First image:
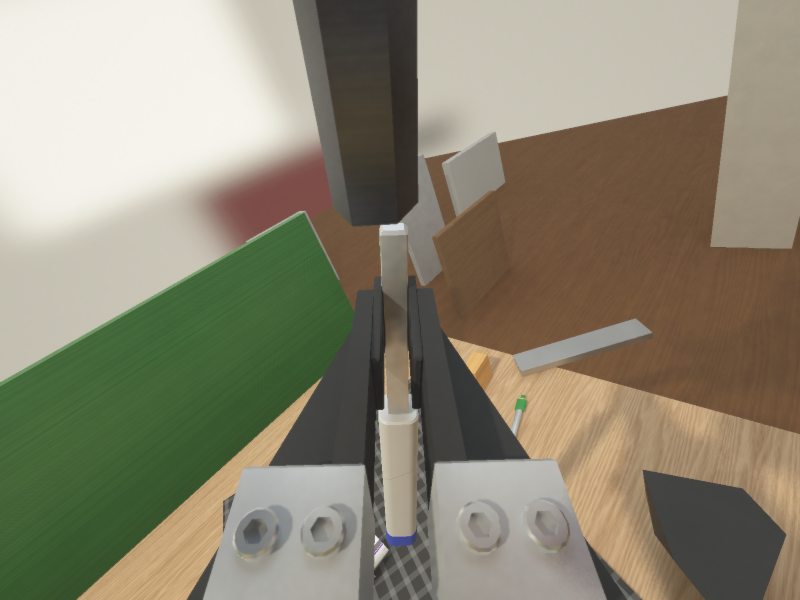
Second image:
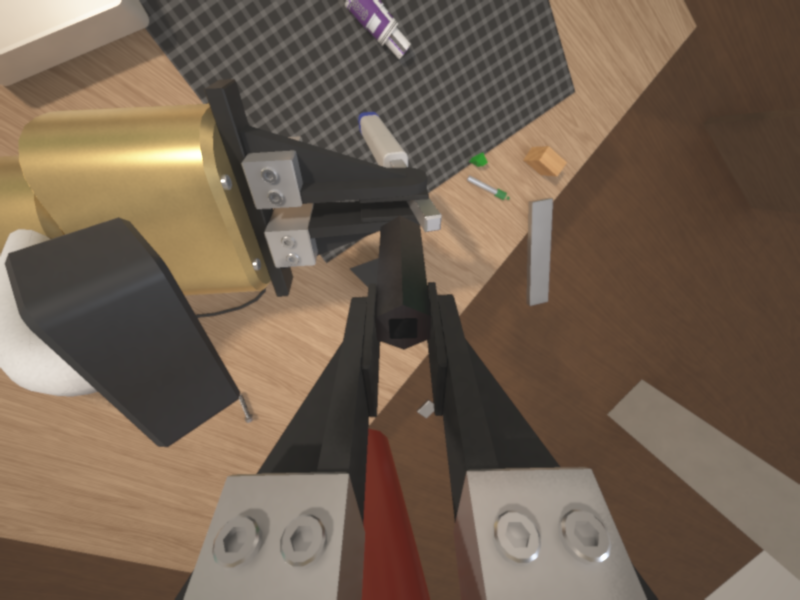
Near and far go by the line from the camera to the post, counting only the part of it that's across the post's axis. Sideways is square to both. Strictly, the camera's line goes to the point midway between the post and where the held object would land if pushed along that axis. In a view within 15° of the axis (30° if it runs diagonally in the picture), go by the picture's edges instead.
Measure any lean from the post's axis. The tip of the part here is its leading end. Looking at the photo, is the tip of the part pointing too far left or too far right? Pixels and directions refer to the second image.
It's pointing too far right.
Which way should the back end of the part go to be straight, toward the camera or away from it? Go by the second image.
Away from the camera, by 7.5°.
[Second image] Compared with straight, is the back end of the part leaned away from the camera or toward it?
Toward the camera
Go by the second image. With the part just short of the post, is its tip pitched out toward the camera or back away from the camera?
Back away from the camera
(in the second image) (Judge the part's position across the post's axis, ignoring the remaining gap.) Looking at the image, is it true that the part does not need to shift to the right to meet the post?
No
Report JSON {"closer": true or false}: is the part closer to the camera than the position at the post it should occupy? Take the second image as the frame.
{"closer": true}
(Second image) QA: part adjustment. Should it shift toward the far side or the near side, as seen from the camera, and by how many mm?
Far side, 9.0 mm
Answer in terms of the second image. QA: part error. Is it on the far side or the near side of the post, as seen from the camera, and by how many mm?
Near side, 9.0 mm
